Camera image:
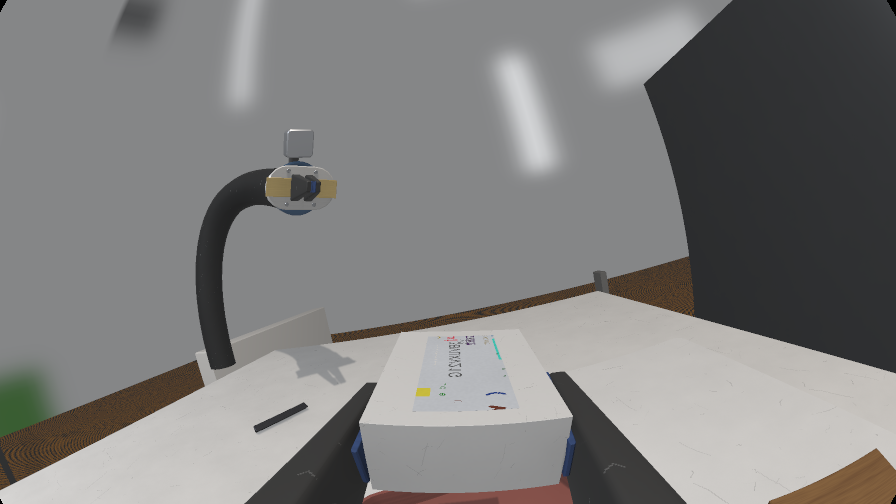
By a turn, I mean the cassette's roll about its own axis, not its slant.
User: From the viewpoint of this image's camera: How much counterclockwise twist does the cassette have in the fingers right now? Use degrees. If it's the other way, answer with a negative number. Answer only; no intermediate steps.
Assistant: -4

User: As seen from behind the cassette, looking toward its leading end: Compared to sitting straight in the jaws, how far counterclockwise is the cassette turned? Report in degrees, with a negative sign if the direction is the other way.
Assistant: -4

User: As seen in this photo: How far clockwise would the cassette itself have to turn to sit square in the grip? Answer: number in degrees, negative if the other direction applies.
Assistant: -4
